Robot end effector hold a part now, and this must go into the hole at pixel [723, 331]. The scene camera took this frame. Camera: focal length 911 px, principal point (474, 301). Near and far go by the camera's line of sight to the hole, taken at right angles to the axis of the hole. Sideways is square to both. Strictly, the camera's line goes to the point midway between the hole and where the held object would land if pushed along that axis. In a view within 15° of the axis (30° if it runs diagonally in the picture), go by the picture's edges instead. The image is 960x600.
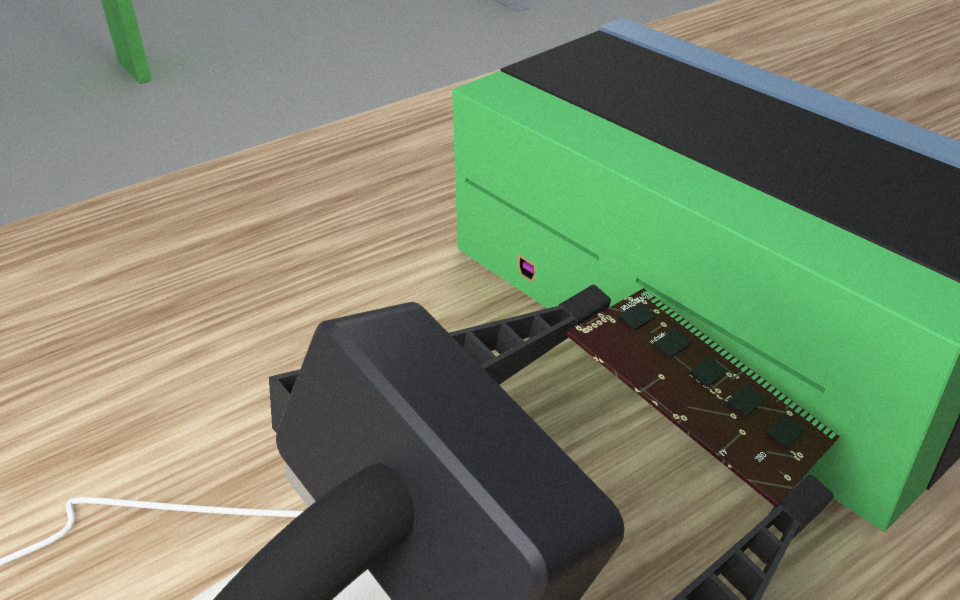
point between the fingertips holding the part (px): (700, 389)
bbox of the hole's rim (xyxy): [638, 279, 822, 391]
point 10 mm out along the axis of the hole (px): (704, 344)
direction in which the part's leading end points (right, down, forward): [0.65, -0.31, 0.69]
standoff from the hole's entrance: 11.3 mm
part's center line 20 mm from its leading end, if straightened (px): (695, 389)
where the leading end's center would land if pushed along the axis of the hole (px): (757, 344)
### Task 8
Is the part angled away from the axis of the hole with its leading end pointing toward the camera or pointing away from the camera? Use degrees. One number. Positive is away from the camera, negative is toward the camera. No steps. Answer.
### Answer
14
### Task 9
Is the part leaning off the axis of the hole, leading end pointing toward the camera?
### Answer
no
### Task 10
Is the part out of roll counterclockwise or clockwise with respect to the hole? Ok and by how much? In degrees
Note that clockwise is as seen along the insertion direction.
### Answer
13 deg clockwise
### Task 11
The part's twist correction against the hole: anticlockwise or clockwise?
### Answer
The twist correction is anticlockwise.
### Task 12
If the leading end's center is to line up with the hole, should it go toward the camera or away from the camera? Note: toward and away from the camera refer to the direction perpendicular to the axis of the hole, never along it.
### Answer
away
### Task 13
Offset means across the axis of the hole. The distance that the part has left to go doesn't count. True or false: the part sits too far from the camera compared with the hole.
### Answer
False
